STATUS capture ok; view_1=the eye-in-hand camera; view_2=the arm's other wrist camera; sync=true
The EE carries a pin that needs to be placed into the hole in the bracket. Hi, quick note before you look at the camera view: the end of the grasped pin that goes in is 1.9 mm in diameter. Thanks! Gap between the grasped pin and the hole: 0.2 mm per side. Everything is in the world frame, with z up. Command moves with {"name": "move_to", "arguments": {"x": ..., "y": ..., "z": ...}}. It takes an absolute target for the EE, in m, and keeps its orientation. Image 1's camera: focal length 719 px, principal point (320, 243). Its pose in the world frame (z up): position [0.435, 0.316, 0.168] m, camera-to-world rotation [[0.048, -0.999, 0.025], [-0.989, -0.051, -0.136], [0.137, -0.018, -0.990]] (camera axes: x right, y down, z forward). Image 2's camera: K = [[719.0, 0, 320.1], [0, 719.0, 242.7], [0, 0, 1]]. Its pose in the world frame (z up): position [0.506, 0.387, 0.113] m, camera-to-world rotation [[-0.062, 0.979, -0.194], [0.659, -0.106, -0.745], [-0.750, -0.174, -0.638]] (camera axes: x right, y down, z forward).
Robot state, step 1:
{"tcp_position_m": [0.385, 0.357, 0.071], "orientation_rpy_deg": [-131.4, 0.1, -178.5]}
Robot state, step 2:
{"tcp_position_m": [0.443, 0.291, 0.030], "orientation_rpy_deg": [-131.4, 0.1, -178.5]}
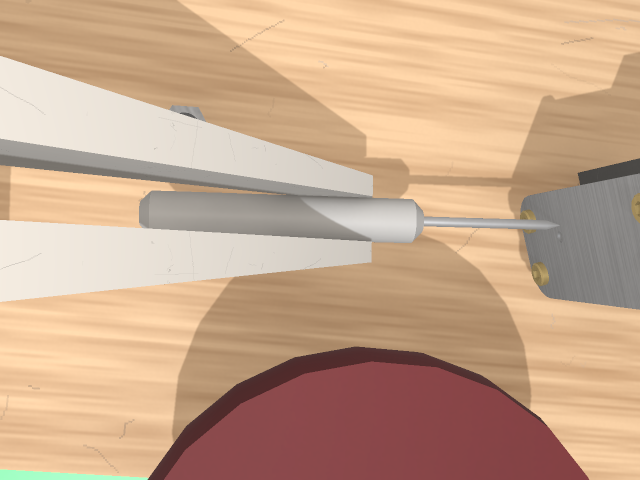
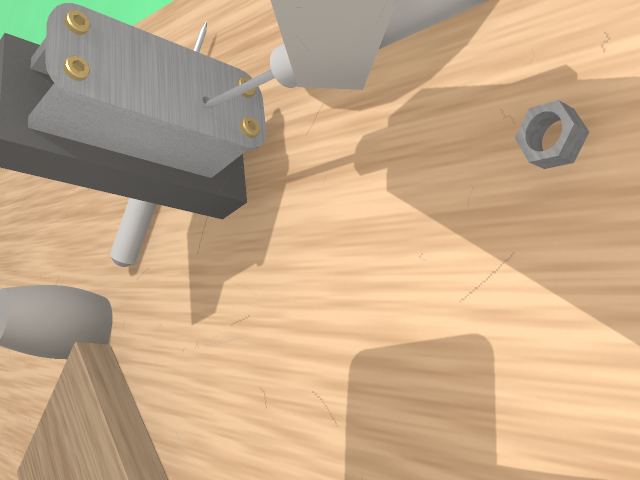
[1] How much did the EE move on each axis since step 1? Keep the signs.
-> [0.058, -0.066, -0.041]
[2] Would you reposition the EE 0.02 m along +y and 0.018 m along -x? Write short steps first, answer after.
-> Now at [0.443, 0.291, 0.030]
Move by [-0.018, 0.020, 0.000]
x: 0.443 - 0.018 = 0.425
y: 0.291 + 0.020 = 0.311
z: 0.030 + 0.000 = 0.030
Final answer: {"name": "move_to", "arguments": {"x": 0.425, "y": 0.311, "z": 0.030}}
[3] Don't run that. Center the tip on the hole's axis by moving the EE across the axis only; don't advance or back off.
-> {"name": "move_to", "arguments": {"x": 0.441, "y": 0.290, "z": 0.029}}
